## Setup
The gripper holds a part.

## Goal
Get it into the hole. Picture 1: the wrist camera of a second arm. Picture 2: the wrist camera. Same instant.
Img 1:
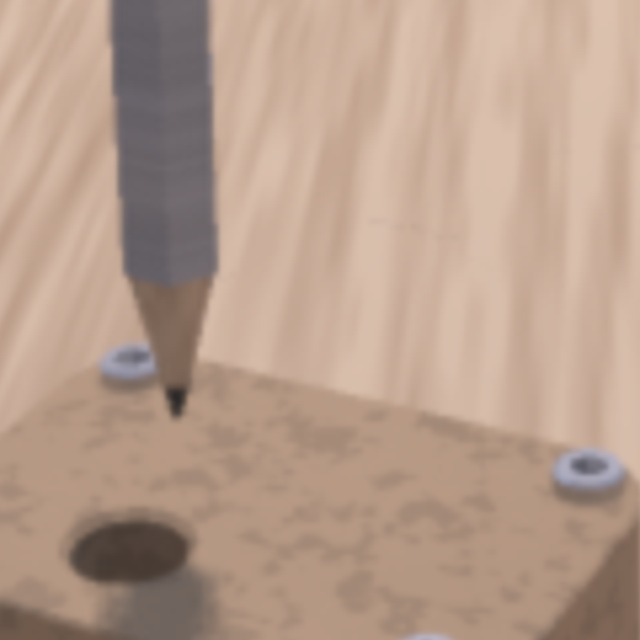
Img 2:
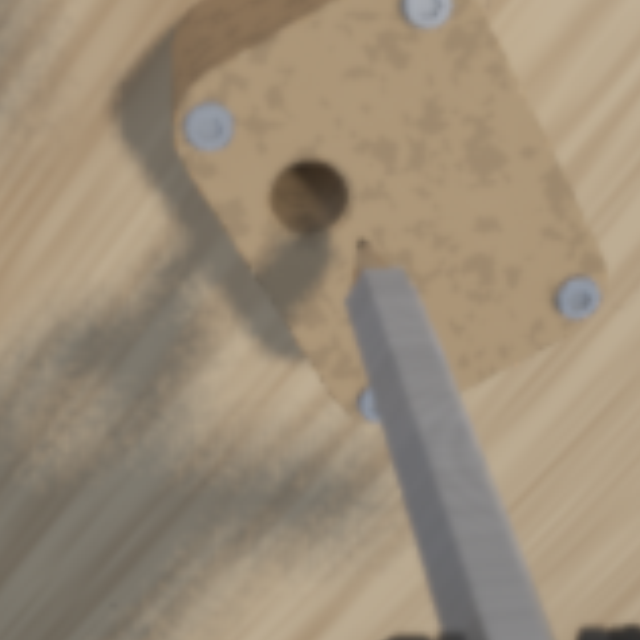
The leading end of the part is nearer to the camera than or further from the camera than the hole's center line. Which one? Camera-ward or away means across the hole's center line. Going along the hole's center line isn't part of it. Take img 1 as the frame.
further

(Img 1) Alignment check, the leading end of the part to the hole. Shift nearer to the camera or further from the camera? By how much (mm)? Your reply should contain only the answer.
nearer, 1 mm

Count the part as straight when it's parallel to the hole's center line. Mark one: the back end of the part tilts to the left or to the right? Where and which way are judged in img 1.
right

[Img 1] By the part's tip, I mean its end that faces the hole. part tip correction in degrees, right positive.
2

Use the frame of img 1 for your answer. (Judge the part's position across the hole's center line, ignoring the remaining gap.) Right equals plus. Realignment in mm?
-5 mm
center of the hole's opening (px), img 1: [128, 545]
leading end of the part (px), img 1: [177, 417]
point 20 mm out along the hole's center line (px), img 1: [107, 328]
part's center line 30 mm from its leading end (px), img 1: [162, 68]
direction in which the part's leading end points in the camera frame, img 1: [0.01, 0.87, 0.49]
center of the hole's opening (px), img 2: [309, 200]
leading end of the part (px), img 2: [361, 241]
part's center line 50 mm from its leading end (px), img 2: [455, 507]
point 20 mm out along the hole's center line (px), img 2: [327, 271]
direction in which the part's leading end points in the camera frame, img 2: [-0.02, -0.45, 0.89]
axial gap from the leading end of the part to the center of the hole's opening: 11 mm
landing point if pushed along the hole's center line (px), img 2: [349, 204]
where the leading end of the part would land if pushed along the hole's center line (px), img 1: [186, 529]

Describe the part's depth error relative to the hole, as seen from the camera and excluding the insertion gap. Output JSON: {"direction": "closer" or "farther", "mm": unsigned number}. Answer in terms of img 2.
{"direction": "farther", "mm": 2}

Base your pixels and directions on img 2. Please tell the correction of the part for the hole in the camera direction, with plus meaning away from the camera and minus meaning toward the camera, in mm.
-2 mm
